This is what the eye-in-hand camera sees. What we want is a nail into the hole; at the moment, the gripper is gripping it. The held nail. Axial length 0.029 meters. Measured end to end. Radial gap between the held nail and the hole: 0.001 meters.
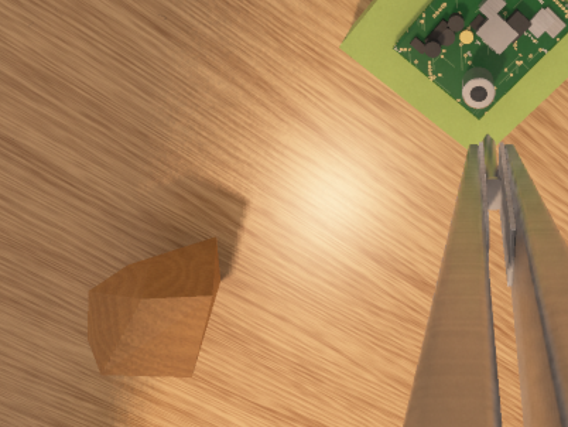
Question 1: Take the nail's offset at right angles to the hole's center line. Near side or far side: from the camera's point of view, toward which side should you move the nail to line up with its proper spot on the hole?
Far side
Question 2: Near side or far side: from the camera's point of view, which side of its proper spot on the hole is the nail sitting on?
Near side
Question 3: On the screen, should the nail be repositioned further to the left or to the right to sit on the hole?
It should be repositioned further to the left.
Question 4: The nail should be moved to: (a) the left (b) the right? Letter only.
a
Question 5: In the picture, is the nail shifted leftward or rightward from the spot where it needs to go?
It's shifted rightward.
